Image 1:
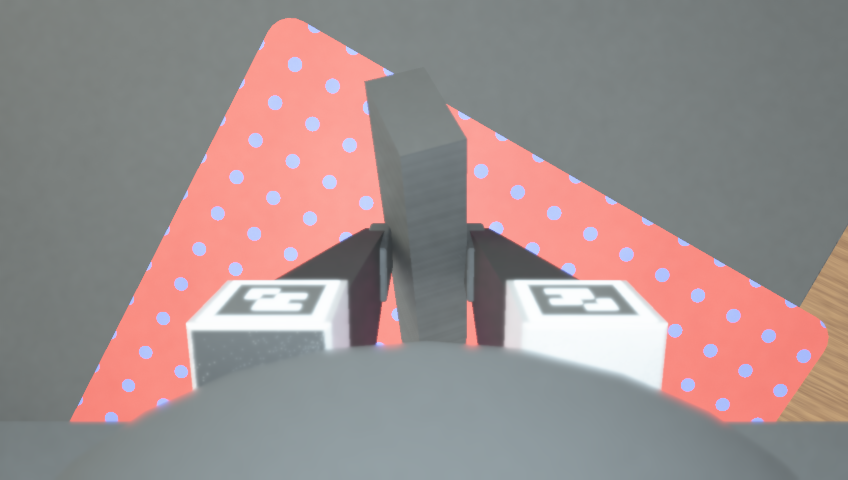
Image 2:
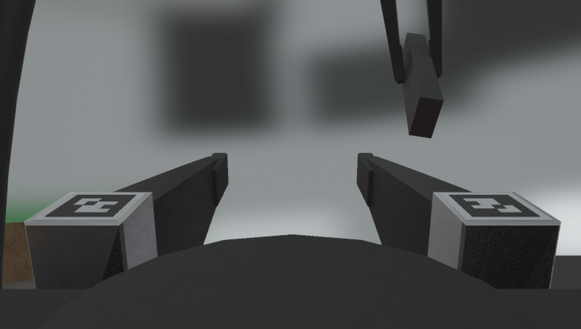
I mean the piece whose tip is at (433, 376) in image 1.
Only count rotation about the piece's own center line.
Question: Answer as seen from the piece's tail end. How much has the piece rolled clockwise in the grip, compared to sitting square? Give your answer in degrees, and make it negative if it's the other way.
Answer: -19
